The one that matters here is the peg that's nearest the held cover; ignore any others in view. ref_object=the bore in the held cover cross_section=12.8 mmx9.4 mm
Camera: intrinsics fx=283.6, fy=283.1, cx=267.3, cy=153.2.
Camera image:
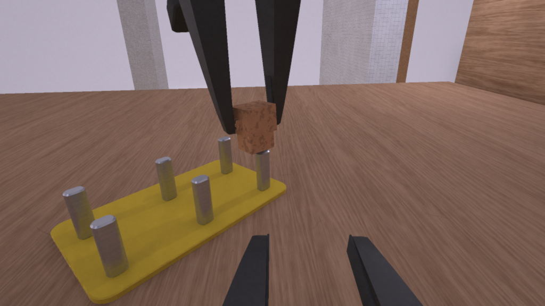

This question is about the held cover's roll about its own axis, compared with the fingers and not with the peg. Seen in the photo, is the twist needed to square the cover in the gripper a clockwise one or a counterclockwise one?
It's a clockwise twist.

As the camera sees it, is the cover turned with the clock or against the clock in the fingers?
against

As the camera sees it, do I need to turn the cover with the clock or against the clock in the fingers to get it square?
with

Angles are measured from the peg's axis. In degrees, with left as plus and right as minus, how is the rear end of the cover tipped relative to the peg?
+3°

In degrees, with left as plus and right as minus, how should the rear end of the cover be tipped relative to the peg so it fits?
-3°

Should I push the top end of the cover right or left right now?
Right

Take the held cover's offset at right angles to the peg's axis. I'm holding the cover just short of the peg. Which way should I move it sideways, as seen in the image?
Right.

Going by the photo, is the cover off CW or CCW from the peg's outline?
It's off 9° CW.
